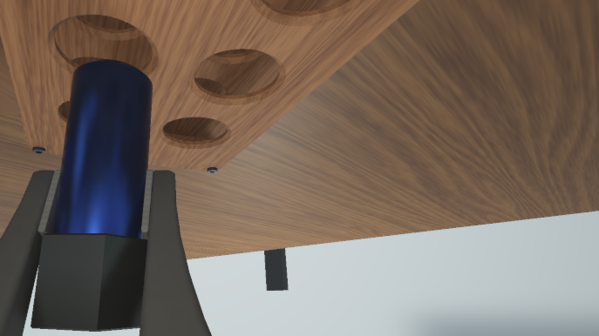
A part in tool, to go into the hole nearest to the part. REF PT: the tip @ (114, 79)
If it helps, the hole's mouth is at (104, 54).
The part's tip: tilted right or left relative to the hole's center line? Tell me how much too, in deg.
1° right

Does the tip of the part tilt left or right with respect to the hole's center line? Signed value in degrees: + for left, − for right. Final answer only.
-1
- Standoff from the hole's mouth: 0.44 cm
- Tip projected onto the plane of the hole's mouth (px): (114, 68)
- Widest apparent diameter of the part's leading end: 68 px
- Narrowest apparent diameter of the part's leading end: 35 px

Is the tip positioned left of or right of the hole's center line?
Right

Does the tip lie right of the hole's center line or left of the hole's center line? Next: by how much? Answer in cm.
0.37 cm right
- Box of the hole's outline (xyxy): [54, 19, 152, 82]
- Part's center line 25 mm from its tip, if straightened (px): (109, 146)

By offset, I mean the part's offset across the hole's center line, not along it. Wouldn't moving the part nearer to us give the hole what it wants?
Yes

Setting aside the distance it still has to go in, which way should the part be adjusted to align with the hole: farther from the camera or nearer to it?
Nearer

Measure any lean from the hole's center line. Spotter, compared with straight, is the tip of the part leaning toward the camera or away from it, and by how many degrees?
Toward the camera, 2°

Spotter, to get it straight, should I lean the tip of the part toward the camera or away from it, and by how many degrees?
Away from the camera, 2°
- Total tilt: 2°
